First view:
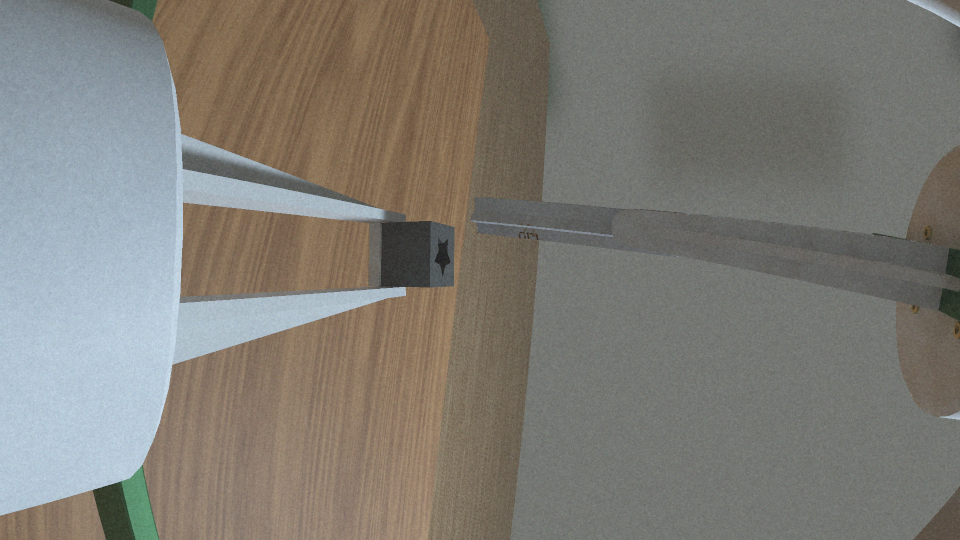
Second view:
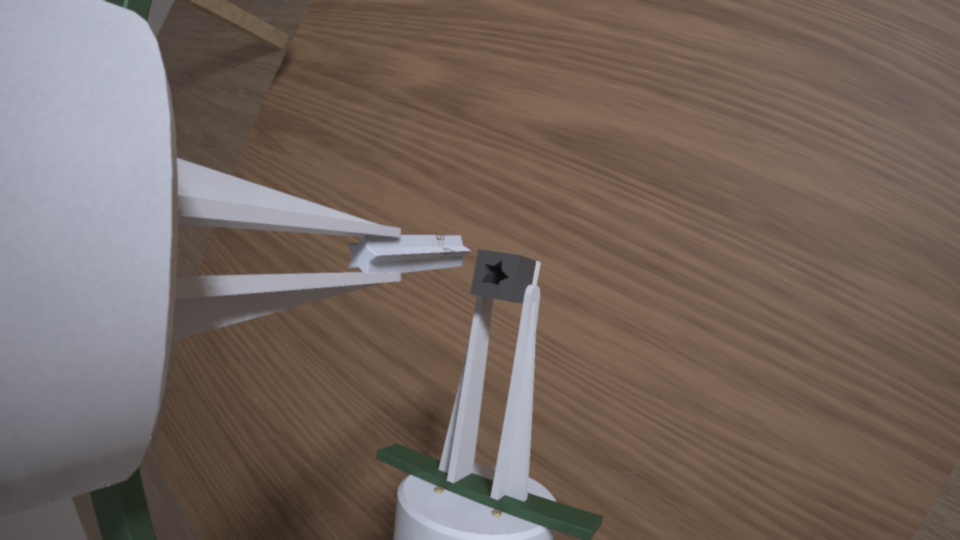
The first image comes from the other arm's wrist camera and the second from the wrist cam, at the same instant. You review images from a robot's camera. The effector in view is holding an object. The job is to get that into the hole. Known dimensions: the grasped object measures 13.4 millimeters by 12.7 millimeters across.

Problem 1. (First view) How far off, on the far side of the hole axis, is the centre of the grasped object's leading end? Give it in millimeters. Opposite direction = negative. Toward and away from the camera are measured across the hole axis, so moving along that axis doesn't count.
8.7
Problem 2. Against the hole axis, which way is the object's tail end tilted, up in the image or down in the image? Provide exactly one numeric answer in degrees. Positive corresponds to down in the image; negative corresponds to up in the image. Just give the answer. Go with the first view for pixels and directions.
7
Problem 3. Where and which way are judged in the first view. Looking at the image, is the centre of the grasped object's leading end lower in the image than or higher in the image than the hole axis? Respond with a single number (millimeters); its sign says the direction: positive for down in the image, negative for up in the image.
-14.3
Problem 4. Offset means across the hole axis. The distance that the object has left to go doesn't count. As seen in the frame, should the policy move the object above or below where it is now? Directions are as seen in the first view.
Below
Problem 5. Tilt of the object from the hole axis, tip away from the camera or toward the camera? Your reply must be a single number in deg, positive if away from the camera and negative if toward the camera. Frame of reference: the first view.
10
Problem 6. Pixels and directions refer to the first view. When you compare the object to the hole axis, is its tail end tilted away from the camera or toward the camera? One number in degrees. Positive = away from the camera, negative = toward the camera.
-10
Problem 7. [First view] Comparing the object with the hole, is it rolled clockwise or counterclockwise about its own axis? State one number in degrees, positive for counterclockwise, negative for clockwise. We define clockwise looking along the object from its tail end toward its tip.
9
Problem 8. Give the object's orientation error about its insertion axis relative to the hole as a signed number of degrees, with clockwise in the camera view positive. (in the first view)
-9°
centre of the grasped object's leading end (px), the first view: [478, 213]
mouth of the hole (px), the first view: [442, 255]
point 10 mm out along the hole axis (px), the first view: [470, 255]
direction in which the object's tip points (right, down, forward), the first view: [-0.87, -0.13, 0.47]
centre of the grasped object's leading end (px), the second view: [457, 250]
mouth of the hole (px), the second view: [494, 274]
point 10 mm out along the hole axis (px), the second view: [483, 272]
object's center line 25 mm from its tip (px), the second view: [429, 252]
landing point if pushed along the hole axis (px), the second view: [469, 254]
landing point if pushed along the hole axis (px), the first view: [451, 214]
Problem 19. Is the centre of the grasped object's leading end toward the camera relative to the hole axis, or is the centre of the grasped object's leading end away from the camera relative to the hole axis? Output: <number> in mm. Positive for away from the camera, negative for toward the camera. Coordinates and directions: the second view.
15.6
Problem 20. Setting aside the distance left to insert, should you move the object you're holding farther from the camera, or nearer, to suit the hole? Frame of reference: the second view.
Nearer
